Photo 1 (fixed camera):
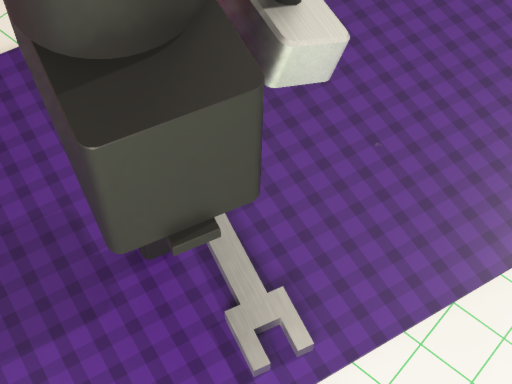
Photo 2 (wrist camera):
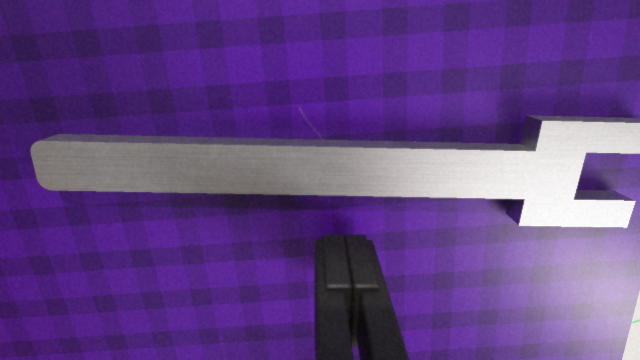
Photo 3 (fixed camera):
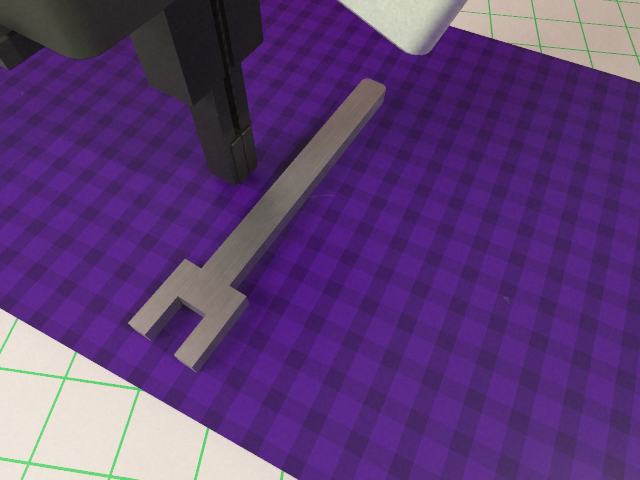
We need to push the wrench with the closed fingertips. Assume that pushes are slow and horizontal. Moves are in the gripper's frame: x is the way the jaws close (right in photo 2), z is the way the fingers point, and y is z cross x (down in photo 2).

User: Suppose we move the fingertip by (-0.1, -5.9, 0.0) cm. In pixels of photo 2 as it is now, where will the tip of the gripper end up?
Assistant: (347, 53)

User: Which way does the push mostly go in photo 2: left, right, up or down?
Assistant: up

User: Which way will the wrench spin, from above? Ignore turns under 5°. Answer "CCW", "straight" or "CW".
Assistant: CW

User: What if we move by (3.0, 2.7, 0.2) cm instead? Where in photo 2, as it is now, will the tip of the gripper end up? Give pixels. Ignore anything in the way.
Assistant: (429, 330)

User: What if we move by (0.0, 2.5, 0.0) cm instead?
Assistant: (339, 328)
